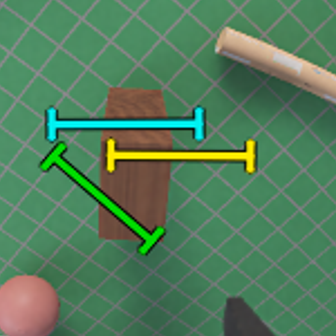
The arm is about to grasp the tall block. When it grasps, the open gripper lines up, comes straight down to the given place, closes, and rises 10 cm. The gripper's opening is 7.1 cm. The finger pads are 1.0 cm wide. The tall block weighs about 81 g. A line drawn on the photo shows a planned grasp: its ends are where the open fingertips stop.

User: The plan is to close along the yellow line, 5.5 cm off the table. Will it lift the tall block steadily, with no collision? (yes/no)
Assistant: no
